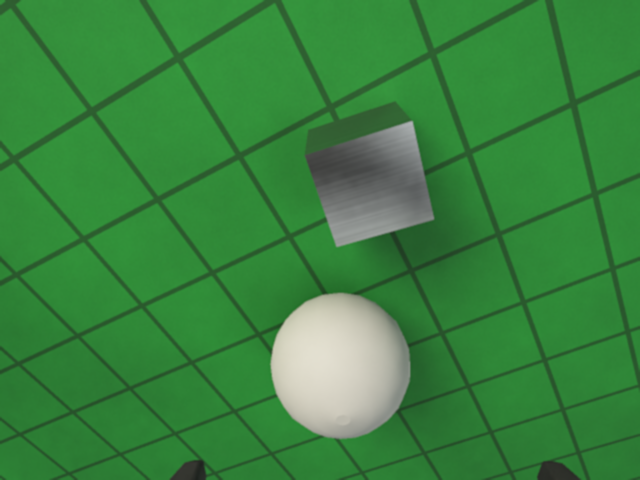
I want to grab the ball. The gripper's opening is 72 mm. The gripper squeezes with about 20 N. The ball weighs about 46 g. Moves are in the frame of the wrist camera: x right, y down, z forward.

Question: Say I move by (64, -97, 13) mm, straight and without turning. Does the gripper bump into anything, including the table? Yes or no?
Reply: No
